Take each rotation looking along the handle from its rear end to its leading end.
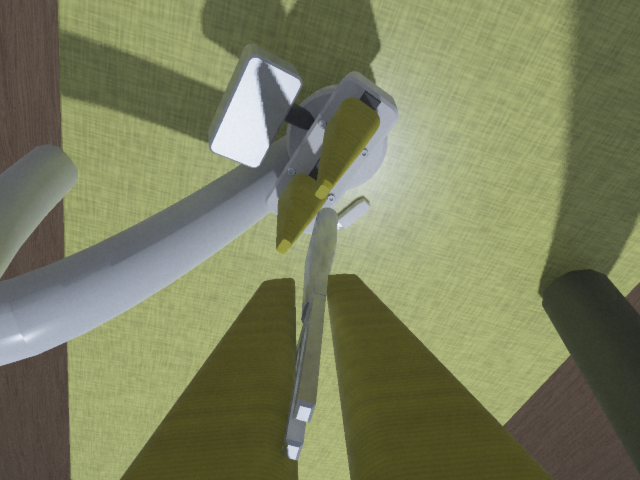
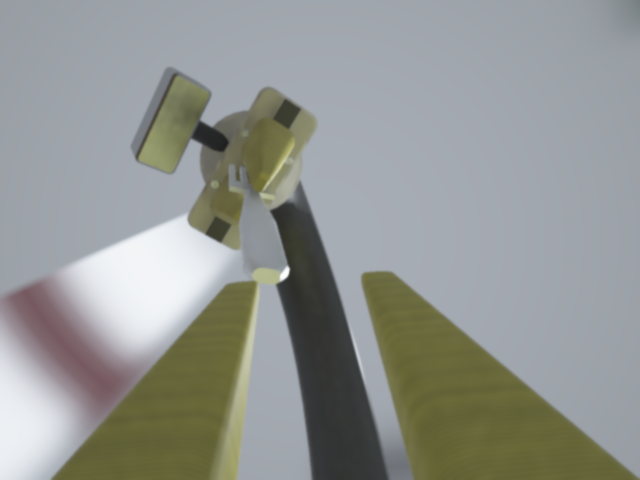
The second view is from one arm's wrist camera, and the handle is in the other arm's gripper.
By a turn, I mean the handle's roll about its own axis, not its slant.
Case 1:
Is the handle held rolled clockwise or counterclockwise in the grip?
clockwise

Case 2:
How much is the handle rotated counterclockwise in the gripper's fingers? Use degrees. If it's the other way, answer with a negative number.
-18.4

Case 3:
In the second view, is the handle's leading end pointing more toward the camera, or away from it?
toward
